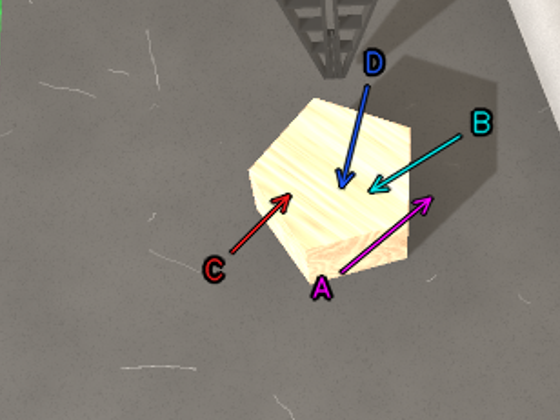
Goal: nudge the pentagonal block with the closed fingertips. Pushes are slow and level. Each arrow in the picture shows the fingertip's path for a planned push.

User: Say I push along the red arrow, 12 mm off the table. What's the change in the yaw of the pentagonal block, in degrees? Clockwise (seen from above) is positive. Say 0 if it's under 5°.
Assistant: 18
